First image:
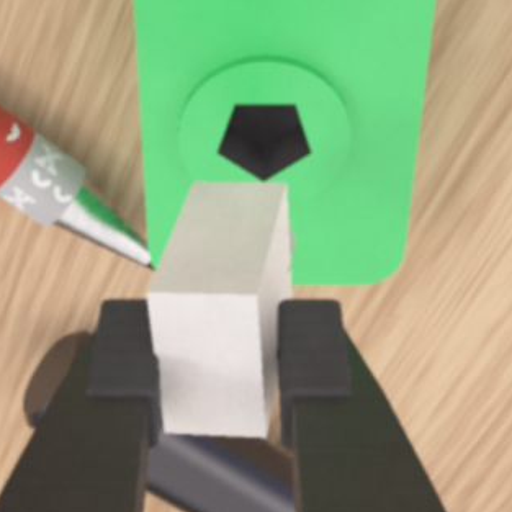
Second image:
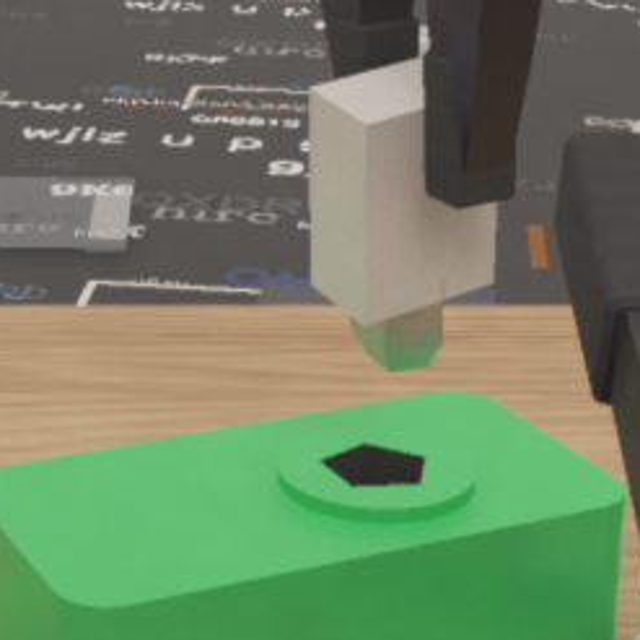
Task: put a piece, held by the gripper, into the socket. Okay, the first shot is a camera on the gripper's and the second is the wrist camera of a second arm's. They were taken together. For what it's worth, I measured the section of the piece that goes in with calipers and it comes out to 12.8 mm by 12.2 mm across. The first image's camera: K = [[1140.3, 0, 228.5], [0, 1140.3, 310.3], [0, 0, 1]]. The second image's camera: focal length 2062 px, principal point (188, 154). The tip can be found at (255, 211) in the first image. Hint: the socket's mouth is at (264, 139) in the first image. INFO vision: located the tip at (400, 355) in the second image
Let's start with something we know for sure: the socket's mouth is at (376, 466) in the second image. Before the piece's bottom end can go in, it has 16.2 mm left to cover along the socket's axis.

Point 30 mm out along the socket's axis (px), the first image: (268, 257)
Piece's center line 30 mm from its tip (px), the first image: (221, 324)
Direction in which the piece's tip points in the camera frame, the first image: [0.16, -0.54, 0.83]
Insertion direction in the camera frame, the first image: [0.01, -0.64, 0.76]
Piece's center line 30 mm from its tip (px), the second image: (404, 153)
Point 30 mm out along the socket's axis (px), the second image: (385, 254)
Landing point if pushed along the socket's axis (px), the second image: (395, 467)
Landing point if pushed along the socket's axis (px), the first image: (254, 151)
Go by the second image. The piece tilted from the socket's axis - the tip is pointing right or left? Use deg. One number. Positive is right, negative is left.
1
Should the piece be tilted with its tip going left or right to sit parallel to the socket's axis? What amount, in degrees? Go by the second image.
Left, 1 deg
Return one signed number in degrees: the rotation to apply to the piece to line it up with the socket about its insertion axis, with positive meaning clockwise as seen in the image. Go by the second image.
5
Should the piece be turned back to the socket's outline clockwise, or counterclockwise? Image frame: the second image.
clockwise
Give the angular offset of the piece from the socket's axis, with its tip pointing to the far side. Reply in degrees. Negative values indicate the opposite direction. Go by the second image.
11
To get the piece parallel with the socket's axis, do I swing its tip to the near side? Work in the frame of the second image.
Yes
